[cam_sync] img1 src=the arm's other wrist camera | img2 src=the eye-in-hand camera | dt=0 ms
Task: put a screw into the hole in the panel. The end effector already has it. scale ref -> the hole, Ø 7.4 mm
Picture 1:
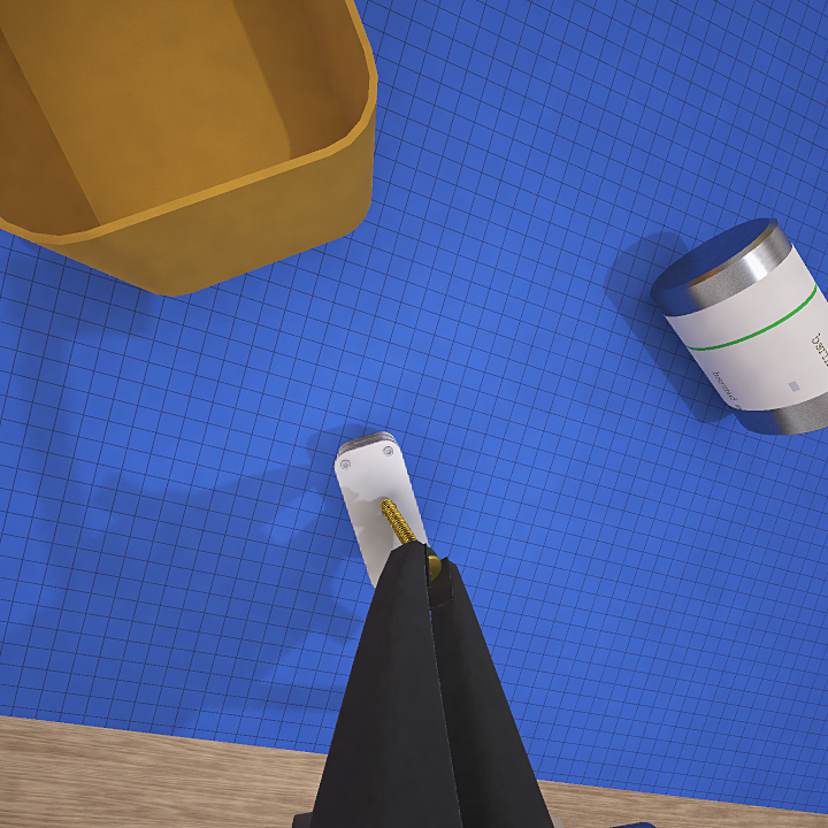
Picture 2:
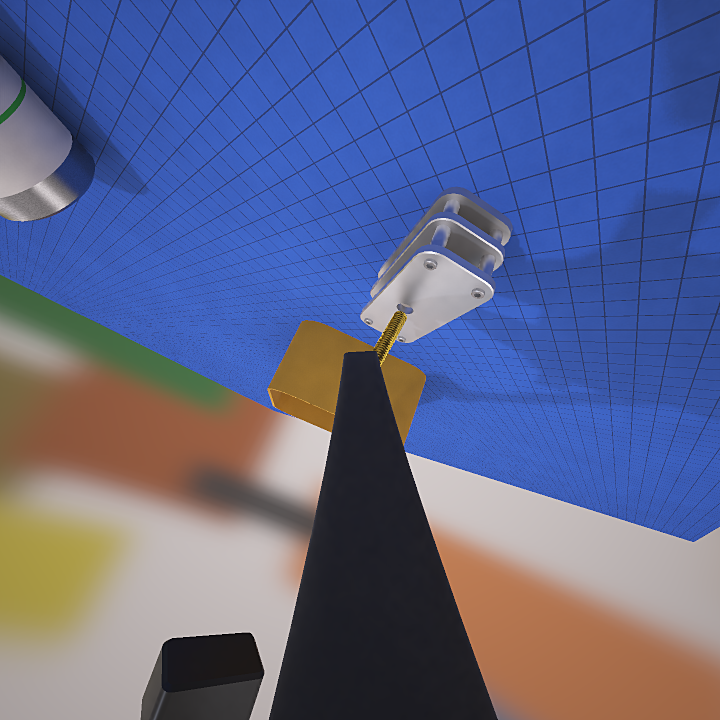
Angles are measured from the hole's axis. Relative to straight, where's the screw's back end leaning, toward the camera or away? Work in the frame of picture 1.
It's leaning away from the camera.
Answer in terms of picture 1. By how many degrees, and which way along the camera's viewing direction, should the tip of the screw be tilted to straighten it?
17° away from the camera
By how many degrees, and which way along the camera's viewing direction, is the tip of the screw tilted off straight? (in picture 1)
17° toward the camera
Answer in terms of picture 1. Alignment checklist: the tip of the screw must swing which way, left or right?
right
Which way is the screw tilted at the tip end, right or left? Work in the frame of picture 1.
Left
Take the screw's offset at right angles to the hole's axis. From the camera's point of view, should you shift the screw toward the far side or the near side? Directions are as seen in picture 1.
The far side
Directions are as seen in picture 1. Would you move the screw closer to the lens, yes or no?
No
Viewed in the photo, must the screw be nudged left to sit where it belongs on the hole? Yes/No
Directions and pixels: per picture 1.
No
